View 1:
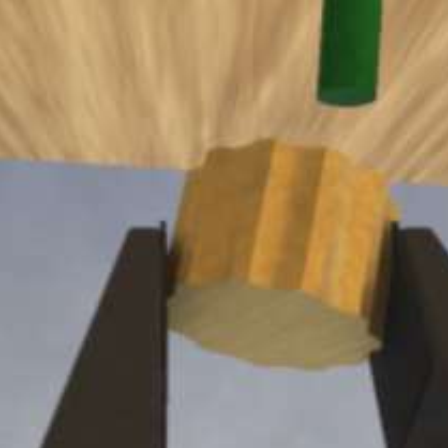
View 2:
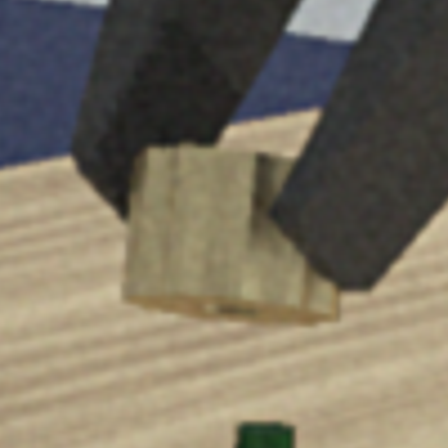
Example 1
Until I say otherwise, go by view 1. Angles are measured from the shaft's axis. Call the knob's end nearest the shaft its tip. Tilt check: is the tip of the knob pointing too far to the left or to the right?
right

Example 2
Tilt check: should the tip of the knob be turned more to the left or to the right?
left

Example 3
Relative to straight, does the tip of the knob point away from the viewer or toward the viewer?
away

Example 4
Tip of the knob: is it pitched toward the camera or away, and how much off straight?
Away, 18°

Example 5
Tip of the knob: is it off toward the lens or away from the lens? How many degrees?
Away from the lens, 18°

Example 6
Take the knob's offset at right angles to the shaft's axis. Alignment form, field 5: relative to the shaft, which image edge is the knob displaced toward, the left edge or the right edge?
Left edge

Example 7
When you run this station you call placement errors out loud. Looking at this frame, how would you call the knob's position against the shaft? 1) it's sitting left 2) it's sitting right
1

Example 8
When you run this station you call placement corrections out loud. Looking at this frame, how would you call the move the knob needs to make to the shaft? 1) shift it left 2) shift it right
2
